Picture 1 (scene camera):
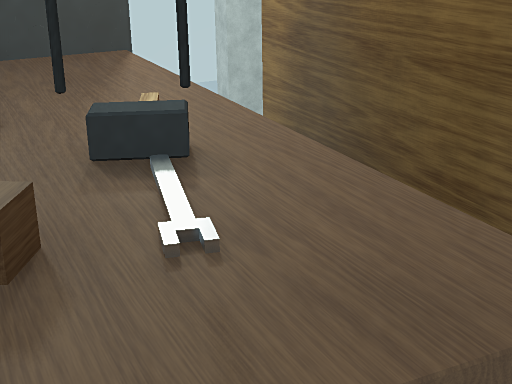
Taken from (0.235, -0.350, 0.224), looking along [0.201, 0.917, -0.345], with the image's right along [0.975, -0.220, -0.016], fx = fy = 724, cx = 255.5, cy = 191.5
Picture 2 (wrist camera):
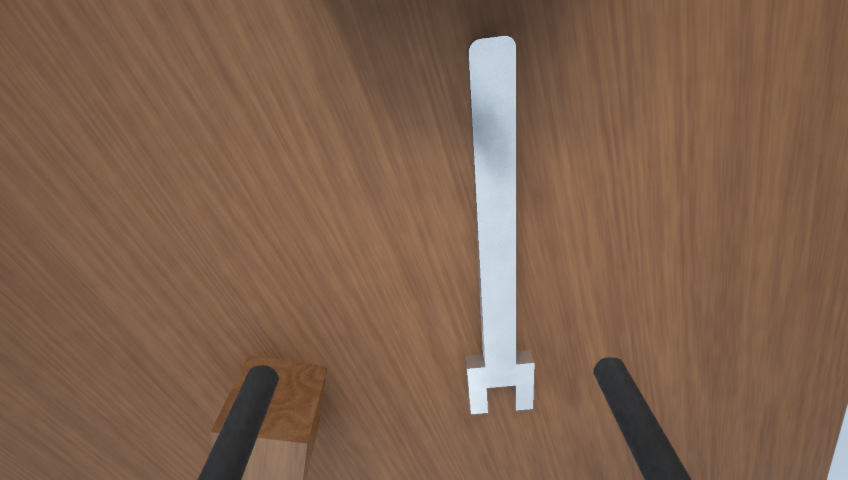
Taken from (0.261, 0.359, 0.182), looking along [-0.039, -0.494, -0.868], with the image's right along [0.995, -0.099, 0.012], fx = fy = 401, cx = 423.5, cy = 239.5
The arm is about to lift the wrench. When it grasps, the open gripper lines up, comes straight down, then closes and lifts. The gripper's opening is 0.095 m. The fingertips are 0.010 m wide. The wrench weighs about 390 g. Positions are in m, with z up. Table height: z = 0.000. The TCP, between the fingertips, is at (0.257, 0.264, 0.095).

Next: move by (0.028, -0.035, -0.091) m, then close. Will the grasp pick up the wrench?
Yes
